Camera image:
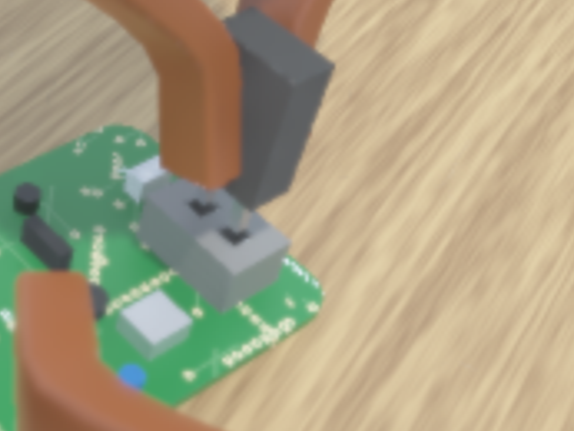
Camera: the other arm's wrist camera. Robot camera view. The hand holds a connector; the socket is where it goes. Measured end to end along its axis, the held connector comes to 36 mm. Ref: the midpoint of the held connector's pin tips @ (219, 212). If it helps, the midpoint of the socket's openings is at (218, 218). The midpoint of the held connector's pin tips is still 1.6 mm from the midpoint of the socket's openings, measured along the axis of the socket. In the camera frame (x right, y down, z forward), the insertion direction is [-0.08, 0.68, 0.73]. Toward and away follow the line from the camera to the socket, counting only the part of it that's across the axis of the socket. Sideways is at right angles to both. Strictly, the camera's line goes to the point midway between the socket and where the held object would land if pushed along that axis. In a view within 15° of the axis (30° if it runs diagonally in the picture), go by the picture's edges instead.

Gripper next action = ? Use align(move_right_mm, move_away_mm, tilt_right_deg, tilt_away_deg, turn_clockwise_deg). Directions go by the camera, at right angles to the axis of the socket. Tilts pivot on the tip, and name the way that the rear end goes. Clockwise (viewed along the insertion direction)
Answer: align(0.1, 0.1, 0, 0, 0)
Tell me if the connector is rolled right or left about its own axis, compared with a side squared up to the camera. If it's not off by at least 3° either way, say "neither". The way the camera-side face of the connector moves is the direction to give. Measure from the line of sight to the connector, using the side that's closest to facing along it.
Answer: Left
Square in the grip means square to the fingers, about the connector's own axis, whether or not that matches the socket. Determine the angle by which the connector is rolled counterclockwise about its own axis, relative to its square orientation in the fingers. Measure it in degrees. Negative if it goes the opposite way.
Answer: 0
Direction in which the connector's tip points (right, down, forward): [-0.08, 0.69, 0.72]
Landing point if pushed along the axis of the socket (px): (217, 218)
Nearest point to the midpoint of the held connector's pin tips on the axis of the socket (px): (220, 211)
